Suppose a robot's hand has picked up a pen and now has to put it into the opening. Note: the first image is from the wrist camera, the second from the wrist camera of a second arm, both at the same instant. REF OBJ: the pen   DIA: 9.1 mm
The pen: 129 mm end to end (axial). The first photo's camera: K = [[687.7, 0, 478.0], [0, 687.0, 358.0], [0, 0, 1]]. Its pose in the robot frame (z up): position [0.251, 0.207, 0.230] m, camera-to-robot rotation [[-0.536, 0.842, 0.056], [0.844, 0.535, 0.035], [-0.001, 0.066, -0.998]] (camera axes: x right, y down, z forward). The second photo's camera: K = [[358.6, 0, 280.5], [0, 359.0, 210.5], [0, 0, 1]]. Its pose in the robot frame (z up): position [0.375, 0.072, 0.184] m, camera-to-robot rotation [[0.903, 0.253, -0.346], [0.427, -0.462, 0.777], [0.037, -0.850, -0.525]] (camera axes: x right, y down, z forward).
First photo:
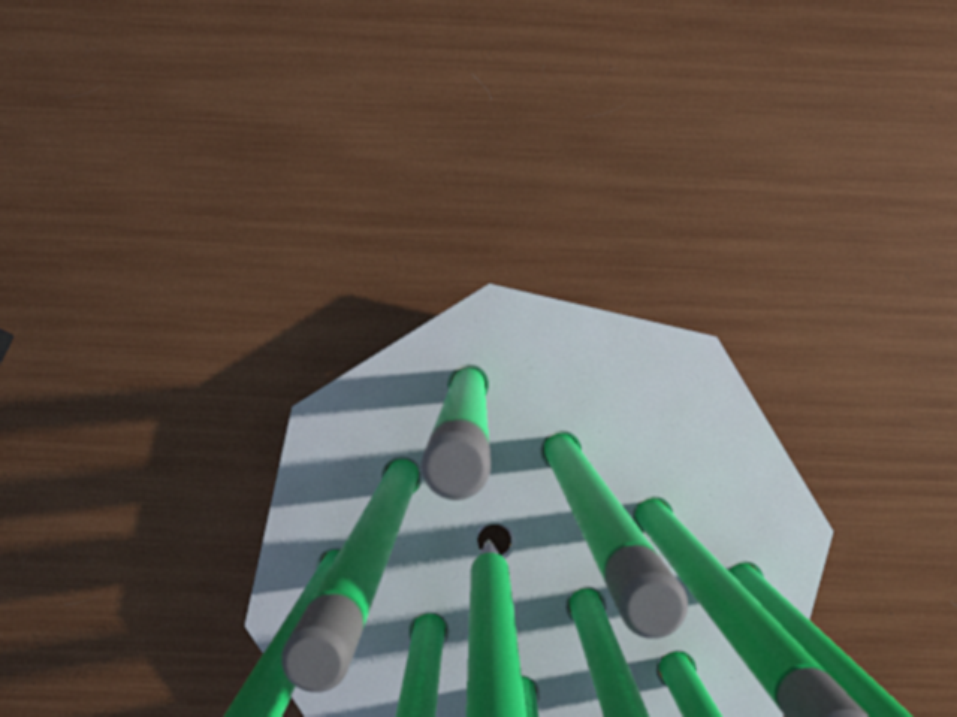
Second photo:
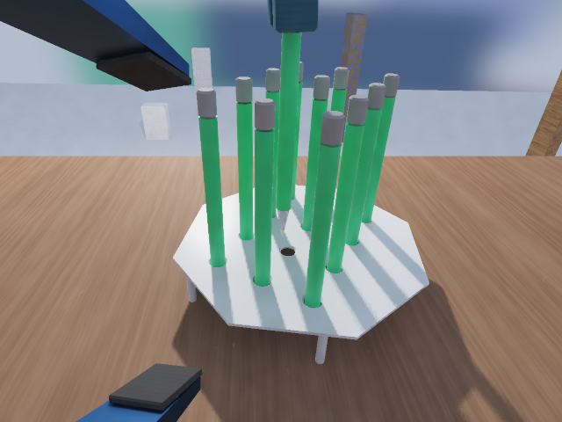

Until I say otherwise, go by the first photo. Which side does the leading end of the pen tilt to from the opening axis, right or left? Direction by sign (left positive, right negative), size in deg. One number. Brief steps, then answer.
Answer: Leading end at (488, 541)
50 mm back along its center line: (492, 626)
If it were straight, that would be at (492, 626)
The difference has a component of 0.0 px left
At about 5.17 px/mm, that's 0.0 / 5.17 = 0.0 mm
Its tail end leans asin(0.0 / 50) = 0° that way
So: 0

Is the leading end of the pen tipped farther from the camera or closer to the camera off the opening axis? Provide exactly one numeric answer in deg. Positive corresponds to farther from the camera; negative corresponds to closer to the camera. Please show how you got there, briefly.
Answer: If it were straight, the pen would be seen about 19° from end-on
It's seen about 19° from end-on
Its tail end leans 19 - 19 = 0°
So: 0

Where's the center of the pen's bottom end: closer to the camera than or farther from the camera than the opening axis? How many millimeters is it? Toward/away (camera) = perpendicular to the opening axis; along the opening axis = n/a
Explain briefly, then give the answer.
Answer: The first photo: leading end at (488, 541), opening at (494, 541)
The second photo: leading end at (282, 236), opening at (287, 250)
Let g be the gap along the axis, d the offset away from the first photo's camera, and s the offset to the right in the first photo
s ≈ -1.6 mm
In the first photo it looks -0.3 mm out along the axis: 0.32 g + 0.95 d + 0.01 s = -0.3
In the second photo it looks 8.7 mm out along the axis: 0.79 g + 0.14 d + 0.6 s = 8.7
Solving: g = 13.1 mm, d = -4.7 mm
So: Closer, 4.7 mm

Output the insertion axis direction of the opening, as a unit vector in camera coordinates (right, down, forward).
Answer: [0.00, -0.07, 1.00]

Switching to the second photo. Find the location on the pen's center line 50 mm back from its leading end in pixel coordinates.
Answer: (285, 163)

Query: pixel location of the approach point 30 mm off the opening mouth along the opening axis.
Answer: (290, 211)

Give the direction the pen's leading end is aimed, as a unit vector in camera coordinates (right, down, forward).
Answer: [-0.04, 0.85, 0.53]

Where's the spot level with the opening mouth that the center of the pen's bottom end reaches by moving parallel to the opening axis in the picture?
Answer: (281, 252)

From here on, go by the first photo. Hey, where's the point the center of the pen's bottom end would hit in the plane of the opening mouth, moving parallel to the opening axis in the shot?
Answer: (488, 526)

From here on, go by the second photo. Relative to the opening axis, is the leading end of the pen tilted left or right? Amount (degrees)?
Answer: 0°
